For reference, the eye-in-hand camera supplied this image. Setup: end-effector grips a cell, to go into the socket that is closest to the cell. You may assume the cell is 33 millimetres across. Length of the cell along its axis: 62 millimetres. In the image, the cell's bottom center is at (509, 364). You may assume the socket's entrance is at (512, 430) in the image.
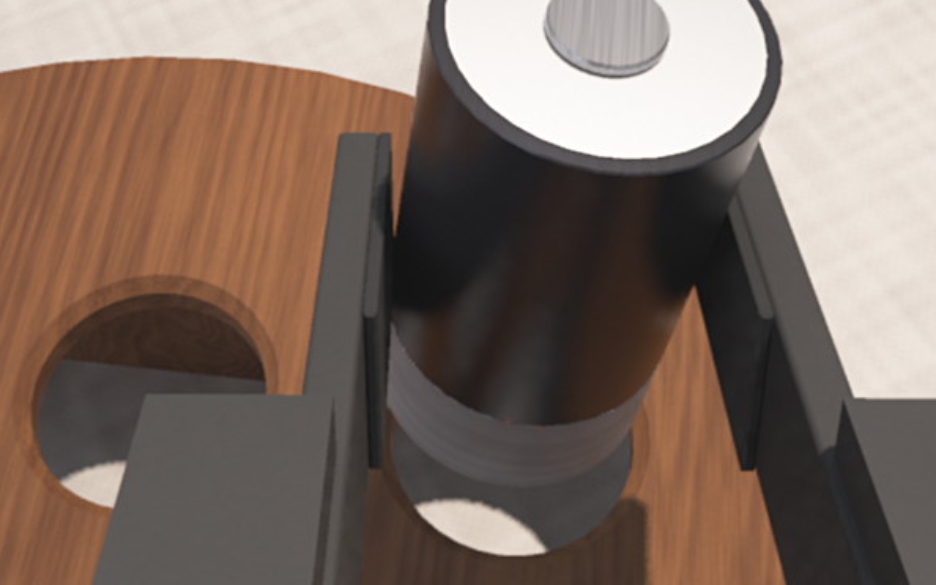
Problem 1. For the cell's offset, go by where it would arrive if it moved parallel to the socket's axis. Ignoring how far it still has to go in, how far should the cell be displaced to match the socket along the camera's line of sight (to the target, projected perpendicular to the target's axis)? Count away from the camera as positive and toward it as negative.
+2 mm

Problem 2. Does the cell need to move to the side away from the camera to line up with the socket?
Yes

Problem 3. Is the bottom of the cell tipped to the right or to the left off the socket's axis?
left

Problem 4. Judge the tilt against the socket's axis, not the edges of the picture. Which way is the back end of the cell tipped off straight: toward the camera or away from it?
The back end is tipped away from the camera.
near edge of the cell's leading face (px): (502, 487)
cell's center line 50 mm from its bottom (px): (584, 106)
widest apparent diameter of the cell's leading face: 267 px
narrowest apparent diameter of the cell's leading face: 228 px
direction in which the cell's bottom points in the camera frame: [-0.09, 0.63, 0.77]
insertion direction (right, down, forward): [0.03, 0.60, 0.80]
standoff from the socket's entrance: 24 mm
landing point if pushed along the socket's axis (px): (504, 444)
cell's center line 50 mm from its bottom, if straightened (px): (524, 124)
